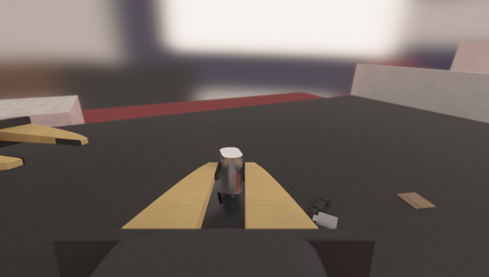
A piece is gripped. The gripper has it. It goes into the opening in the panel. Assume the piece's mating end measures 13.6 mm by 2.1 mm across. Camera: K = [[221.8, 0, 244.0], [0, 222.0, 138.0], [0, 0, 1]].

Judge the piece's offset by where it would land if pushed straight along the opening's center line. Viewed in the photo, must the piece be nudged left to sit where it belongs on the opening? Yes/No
Yes
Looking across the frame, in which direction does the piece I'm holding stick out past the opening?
To the right.
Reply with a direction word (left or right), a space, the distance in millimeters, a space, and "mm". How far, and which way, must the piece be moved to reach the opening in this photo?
left 9 mm
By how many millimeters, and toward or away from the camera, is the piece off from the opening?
3 mm away from the camera.
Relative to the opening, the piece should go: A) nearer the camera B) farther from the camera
A
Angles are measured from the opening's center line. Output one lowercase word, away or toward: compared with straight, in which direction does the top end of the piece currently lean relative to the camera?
away
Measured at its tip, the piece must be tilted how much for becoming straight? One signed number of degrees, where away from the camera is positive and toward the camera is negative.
+9°
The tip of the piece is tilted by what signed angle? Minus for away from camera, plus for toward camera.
+9°
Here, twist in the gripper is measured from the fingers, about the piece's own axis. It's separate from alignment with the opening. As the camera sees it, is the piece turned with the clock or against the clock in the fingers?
against
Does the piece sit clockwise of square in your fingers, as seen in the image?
No
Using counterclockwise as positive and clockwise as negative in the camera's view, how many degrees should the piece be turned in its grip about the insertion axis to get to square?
-13°
